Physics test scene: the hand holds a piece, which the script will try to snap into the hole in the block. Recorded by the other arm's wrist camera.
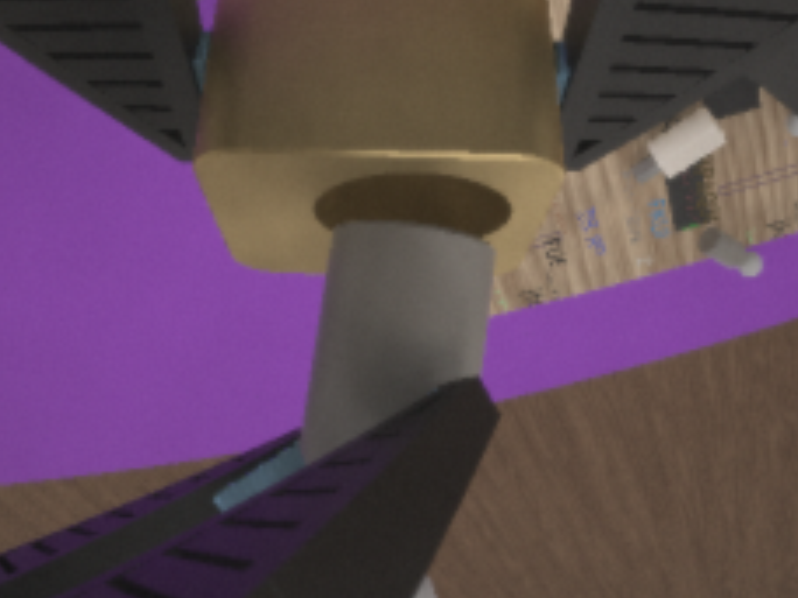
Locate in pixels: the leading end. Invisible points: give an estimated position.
(414, 239)

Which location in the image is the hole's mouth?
(412, 214)

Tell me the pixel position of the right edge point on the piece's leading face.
(491, 249)

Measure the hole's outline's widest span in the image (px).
199 px

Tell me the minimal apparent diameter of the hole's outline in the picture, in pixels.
75 px

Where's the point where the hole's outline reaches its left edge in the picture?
(313, 213)

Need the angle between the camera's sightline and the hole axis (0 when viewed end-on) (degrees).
68°

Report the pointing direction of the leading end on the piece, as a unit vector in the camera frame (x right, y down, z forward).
[0.14, -0.95, 0.29]

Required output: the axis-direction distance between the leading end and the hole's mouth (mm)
1.8 mm

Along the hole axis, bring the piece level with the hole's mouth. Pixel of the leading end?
(414, 223)

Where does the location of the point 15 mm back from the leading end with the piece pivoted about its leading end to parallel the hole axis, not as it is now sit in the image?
(413, 380)

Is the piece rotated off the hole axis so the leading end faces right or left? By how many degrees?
Right, 7°

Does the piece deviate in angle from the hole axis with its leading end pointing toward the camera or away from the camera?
Toward

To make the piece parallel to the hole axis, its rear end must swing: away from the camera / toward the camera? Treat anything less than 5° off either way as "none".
Toward

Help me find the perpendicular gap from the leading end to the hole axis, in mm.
2.5 mm
